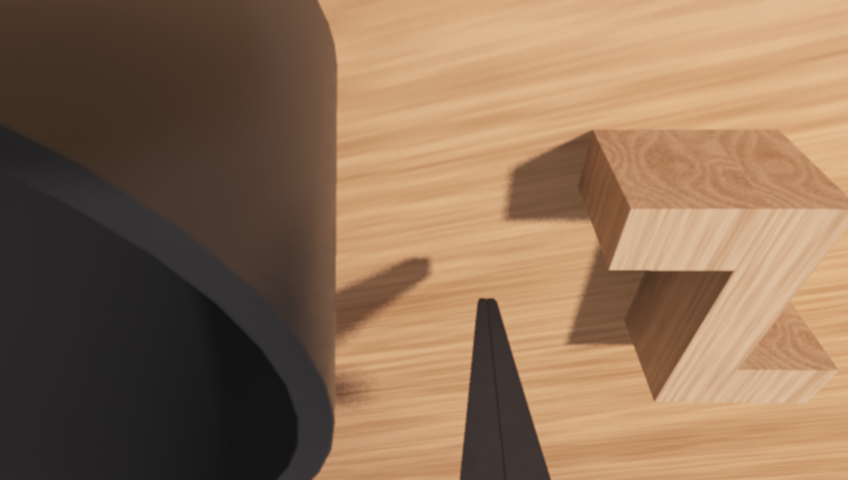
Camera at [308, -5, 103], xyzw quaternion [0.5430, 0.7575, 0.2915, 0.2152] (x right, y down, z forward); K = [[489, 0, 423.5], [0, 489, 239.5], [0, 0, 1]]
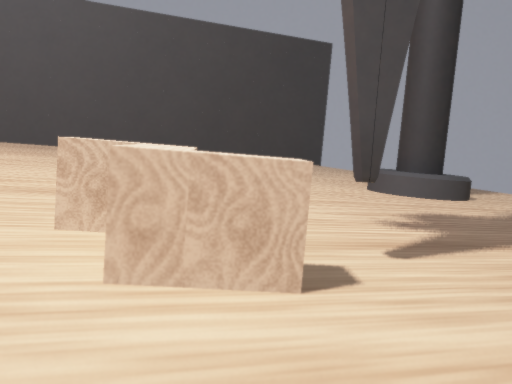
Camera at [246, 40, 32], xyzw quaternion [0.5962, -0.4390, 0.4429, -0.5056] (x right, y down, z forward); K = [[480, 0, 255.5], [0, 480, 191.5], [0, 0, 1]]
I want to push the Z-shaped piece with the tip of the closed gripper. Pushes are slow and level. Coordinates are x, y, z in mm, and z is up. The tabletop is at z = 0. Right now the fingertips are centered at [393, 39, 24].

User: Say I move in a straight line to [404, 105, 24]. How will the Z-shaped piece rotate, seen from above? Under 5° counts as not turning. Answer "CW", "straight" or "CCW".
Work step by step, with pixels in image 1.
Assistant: The push goes from [485, 305] to [679, 376].
In image 1, it goes mostly right.
The center of mass is at [710, 279]. Projected to the push's height, it's at [725, 307].
The push's line passes below the center of mass.
Pushing right, below the center of mass, turns it counterclockwise.
Answer: CCW

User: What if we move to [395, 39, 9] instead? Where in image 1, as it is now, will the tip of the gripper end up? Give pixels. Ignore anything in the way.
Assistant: [478, 266]

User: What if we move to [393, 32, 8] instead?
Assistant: [457, 255]

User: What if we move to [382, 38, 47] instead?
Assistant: [514, 357]

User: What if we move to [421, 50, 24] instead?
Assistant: [483, 373]

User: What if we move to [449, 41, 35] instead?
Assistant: [422, 445]

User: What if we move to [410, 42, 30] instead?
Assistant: [470, 363]
